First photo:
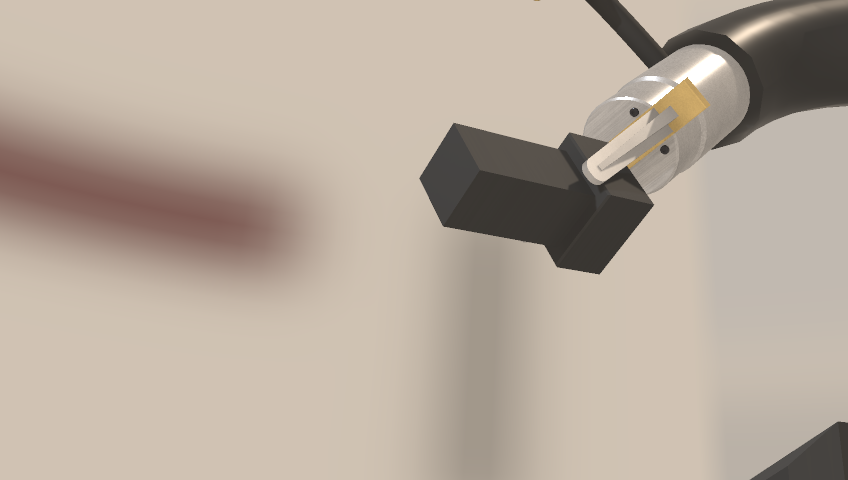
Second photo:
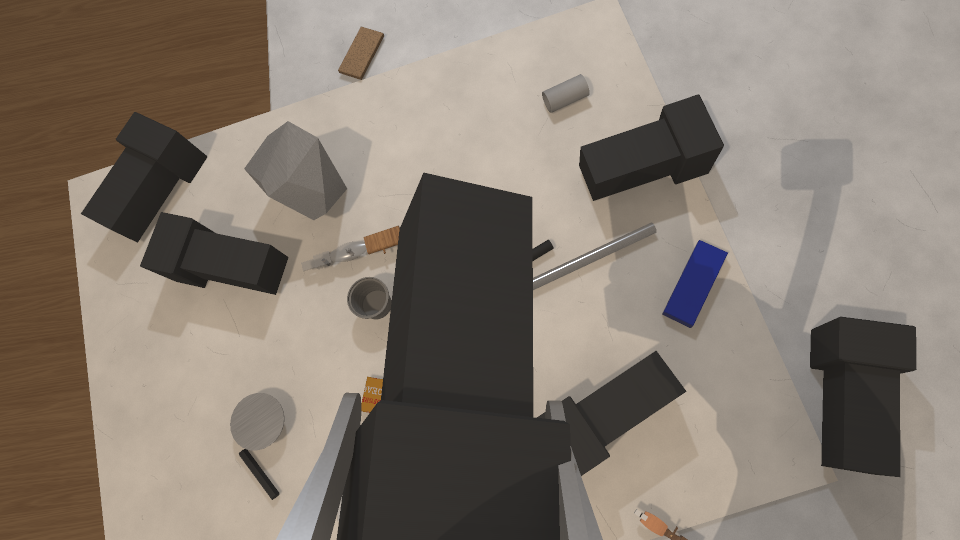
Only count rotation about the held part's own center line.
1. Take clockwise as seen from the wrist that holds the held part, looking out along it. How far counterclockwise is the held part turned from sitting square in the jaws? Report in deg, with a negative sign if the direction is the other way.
-17

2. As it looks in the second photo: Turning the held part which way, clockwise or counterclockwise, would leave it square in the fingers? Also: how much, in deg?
Counterclockwise, 17 degrees

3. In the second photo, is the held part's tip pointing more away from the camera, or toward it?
Away

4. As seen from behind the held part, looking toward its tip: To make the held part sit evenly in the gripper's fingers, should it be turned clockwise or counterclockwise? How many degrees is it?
Counterclockwise, 17 degrees

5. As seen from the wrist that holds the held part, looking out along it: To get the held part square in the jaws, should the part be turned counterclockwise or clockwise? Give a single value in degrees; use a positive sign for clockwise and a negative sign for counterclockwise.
-17
